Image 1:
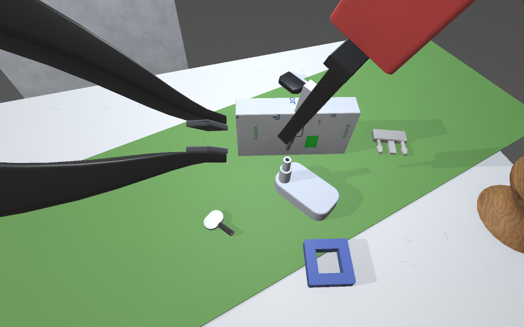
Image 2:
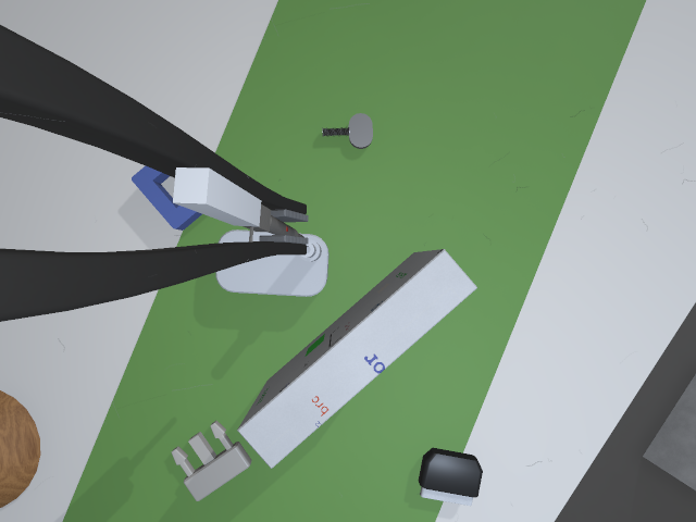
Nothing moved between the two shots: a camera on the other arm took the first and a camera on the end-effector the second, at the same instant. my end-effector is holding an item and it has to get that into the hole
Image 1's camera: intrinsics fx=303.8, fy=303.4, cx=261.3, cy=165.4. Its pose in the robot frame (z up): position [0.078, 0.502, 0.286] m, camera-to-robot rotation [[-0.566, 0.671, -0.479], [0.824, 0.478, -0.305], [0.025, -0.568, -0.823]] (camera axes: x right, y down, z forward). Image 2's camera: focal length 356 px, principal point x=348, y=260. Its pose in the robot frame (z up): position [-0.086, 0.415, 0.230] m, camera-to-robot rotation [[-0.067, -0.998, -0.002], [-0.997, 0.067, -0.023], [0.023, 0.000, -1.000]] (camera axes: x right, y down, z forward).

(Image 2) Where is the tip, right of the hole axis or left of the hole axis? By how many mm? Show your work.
Tip at x=301, y=239, hole at x=306, y=249
Gap along the axis ≈ 20.6 mm
Pushed straight in, it lands at x=305, y=241
Its miss has a component of 0.7 px left
Scale that way ≈ 1.99 px/mm
Offset = 0.7 / 1.99 = 0.4 mm
=> left, 0.4 mm
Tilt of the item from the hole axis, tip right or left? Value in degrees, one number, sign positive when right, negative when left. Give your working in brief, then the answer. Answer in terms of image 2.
Tip at x=301, y=239
50 mm back along its center line: x=257, y=217
If it were straight, that would be at x=283, y=229
The difference has a component of 26.6 px left
At about 3.28 px/mm, that's 26.6 / 3.28 = 8.1 mm
Its rear end leans asin(8.1 / 50) = 9° that way, so its tip points right
=> 9
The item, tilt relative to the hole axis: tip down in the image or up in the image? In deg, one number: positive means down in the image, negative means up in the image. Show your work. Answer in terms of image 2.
Tip at x=301, y=239
50 mm back along its center line: x=257, y=217
If it were straight, that would be at x=283, y=229
The difference has a component of 11.6 px up in the image
At about 3.27 px/mm, that's 11.6 / 3.27 = 3.5 mm
Its rear end leans asin(3.5 / 50) = 4° that way, so its tip points down in the image
=> 4
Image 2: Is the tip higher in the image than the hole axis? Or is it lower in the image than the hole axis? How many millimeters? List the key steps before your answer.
Tip at x=301, y=239, hole at x=306, y=249
Gap along the axis ≈ 20.6 mm
Pushed straight in, it lands at x=305, y=241
Its miss has a component of 7.9 px up in the image
Scale that way ≈ 1.99 px/mm
Offset = 7.9 / 1.99 = 4.0 mm
=> higher, 4.0 mm
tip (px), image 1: x=287, y=149
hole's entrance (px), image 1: x=287, y=159
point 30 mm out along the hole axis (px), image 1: x=290, y=139
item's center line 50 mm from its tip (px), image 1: x=299, y=117
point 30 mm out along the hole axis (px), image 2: x=299, y=247
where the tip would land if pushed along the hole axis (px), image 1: x=285, y=162
